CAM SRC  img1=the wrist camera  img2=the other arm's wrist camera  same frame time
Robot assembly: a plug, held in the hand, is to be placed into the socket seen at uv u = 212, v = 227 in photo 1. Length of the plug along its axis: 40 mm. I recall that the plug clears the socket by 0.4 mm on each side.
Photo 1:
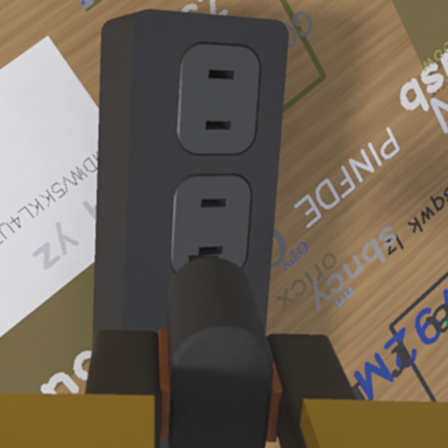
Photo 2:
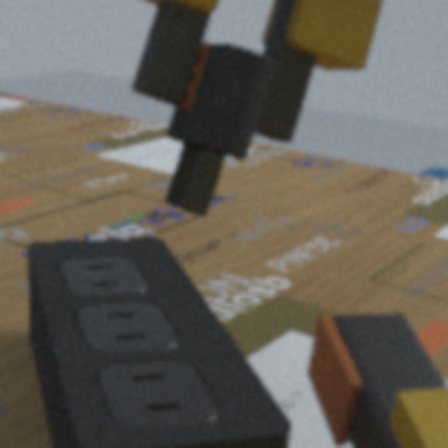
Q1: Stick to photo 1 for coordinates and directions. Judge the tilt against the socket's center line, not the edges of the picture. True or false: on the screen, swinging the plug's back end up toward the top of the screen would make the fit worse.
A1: False

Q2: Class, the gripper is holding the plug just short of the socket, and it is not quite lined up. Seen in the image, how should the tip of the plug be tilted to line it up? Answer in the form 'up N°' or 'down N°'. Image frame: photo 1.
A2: down 9°

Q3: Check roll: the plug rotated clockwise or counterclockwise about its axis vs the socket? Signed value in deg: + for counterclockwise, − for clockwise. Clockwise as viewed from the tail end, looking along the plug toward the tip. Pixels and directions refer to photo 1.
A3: 3

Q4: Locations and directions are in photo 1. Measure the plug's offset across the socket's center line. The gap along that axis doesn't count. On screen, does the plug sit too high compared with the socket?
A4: No

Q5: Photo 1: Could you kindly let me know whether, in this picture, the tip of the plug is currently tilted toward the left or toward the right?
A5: The tip is tilted toward the right.

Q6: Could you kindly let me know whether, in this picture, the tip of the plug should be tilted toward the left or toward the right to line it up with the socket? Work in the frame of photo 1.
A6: The tip should be tilted toward the left.

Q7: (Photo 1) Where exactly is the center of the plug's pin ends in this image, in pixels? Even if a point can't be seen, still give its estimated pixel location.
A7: (201, 284)

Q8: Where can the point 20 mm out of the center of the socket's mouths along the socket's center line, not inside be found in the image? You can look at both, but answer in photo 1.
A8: (248, 247)

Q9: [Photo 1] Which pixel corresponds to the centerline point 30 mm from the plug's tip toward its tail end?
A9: (214, 371)

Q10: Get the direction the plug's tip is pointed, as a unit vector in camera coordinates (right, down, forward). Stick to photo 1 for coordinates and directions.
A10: [0.00, -0.33, 0.94]

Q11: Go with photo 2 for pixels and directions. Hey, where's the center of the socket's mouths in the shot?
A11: (125, 325)

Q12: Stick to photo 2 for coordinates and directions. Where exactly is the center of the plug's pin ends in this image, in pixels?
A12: (184, 210)

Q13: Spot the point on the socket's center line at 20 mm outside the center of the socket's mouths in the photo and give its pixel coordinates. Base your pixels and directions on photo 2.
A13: (128, 247)

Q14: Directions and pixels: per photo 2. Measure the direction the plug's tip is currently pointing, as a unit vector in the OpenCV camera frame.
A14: [-0.31, 0.95, -0.02]

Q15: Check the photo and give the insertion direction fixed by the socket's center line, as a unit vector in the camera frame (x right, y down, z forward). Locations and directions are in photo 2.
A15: [-0.01, 0.98, 0.20]

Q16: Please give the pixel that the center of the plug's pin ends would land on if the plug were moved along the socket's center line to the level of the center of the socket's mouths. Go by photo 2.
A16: (179, 312)

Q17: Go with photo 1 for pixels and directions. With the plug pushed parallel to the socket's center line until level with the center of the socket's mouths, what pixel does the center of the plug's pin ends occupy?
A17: (158, 250)

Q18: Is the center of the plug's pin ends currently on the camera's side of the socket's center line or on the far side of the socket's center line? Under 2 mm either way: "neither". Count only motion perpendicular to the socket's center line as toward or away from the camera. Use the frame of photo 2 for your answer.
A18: far side

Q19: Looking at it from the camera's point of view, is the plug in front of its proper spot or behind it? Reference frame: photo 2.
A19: behind
